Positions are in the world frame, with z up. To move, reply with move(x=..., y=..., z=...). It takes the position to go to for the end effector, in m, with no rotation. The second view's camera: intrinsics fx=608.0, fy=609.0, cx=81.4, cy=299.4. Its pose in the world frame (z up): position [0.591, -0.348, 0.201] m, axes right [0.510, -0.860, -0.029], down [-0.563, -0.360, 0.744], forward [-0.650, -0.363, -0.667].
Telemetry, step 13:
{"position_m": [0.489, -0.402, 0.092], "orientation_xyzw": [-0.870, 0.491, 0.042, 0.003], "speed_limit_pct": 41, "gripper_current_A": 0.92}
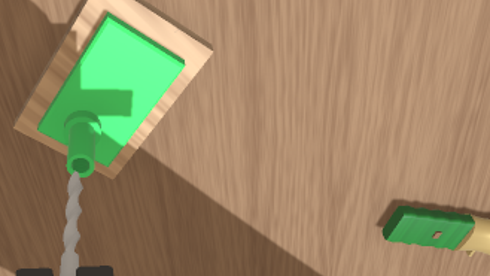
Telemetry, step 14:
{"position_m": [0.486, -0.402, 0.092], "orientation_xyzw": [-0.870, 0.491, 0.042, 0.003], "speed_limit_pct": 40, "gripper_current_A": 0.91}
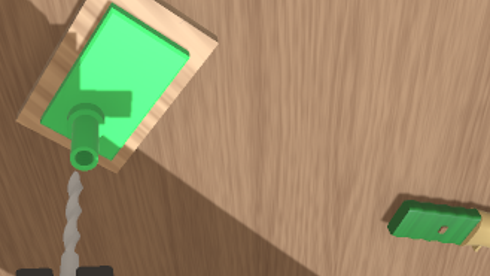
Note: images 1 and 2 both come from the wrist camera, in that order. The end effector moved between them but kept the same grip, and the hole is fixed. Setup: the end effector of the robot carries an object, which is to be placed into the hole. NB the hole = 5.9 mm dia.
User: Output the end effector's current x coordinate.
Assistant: 0.486
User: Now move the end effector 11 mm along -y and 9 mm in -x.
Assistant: move(x=0.477, y=-0.413, z=0.092)
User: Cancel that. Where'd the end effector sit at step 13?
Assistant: [0.489, -0.402, 0.092]
